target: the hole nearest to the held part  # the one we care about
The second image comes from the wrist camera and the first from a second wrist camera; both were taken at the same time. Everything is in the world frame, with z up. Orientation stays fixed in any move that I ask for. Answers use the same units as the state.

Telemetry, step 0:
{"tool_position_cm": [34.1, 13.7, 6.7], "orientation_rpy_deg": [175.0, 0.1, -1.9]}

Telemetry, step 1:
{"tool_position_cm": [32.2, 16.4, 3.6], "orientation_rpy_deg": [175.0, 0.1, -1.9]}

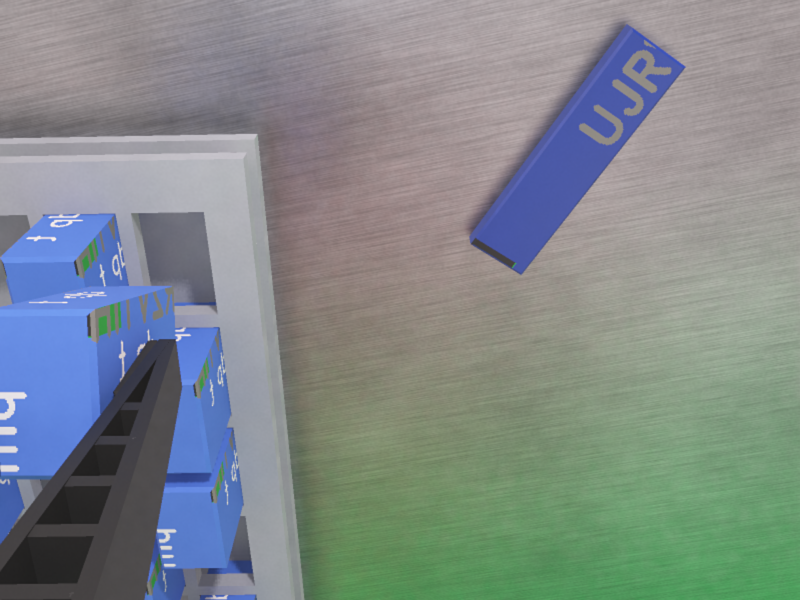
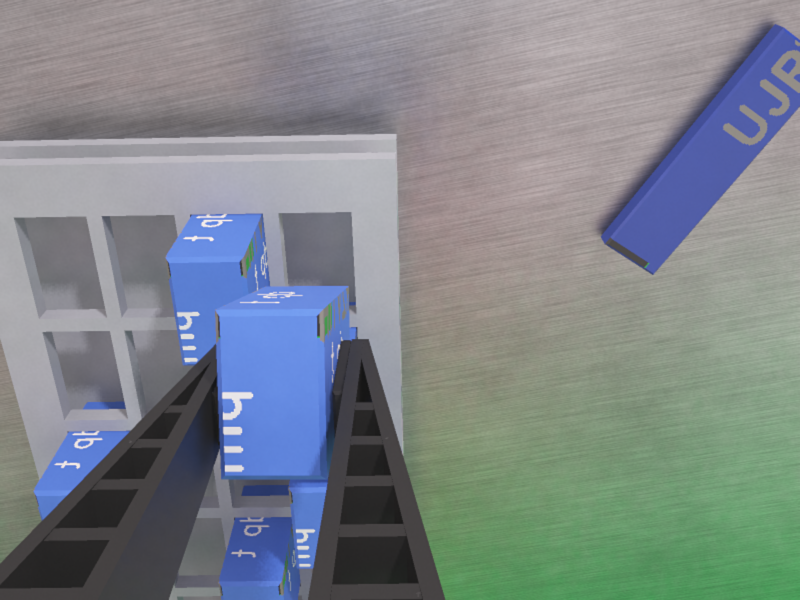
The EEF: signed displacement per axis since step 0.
[-1.9, 2.7, -3.1]
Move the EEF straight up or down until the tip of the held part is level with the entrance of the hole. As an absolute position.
[32.2, 16.4, -0.3]
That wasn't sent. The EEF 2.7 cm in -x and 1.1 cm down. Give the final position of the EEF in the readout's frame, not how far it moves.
[29.5, 16.4, 2.5]
